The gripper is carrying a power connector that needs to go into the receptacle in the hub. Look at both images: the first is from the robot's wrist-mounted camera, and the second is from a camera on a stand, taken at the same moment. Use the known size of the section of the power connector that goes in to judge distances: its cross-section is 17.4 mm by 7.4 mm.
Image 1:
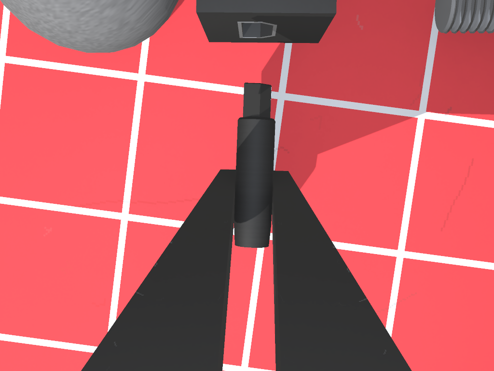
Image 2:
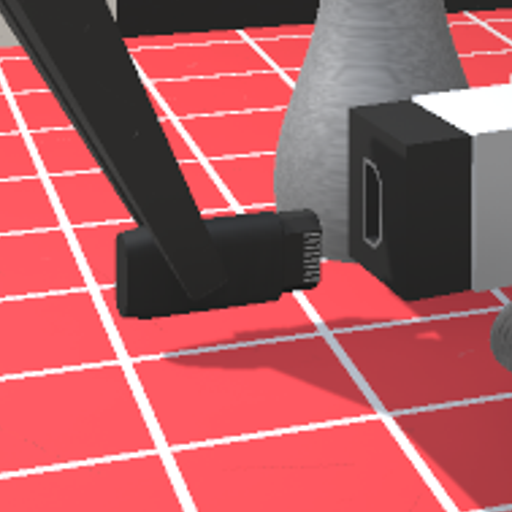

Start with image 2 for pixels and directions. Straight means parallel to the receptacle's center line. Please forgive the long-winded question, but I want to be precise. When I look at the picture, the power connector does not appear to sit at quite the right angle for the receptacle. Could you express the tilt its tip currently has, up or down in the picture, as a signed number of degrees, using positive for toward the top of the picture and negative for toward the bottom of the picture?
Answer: -2°
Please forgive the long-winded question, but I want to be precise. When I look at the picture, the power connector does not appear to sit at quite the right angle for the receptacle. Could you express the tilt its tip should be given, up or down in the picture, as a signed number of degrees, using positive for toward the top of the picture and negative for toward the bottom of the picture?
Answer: +2°
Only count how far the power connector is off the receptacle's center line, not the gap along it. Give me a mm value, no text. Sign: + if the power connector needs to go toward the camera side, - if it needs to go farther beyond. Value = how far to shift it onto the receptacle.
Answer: 2.7
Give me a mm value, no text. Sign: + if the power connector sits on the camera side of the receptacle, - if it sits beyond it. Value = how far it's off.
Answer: -2.7
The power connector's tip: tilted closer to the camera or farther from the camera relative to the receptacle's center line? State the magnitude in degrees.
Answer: Closer, 1 degree
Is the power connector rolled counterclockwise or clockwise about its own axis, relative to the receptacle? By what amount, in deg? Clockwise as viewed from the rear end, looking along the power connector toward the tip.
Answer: 0 degrees
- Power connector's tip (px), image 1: (257,87)
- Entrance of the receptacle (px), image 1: (257,30)
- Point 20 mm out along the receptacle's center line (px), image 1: (256,106)
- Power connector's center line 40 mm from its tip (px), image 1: (252,229)
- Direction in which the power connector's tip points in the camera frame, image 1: [0.04, -1.00, -0.04]
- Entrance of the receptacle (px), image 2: (372,205)
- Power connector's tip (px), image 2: (315,250)
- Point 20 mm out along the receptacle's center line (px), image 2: (289,218)
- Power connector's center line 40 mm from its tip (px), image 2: (138,273)
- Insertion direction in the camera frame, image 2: [0.87, -0.08, 0.48]
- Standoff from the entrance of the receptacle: 14.0 mm
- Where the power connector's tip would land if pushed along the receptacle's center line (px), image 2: (373,240)
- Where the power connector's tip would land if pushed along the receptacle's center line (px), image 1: (258,36)
